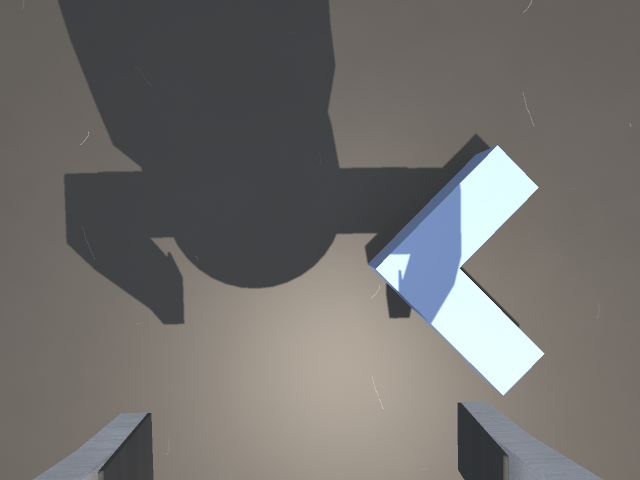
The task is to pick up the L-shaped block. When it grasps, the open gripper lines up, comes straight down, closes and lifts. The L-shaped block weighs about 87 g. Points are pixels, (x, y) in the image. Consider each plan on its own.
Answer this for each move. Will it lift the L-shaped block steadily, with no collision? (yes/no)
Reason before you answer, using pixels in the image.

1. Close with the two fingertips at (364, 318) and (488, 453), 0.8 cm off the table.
Way in: clear.
Between the pads: nothing. They close 1.0 cm to the side of it.
Answer: no

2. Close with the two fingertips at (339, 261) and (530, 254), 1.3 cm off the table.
Way in: clear.
The fingers overlap it by 1.3 cm from their tips.
Width at the pads: 5.4 cm
Once gripped, the pads press on it about 20° from head-on.
Weight: about 87 g
Center of mass: (457, 269), 1.6 cm horizontally from the middle of where it's gripped
The pads can hold that.
Answer: yes

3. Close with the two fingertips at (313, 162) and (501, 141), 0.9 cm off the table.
Way in: clear.
The fingers overlap it by 1.7 cm from their tips.
They meet a corner or a slope.
That's too steep for friction to hold.
Answer: no
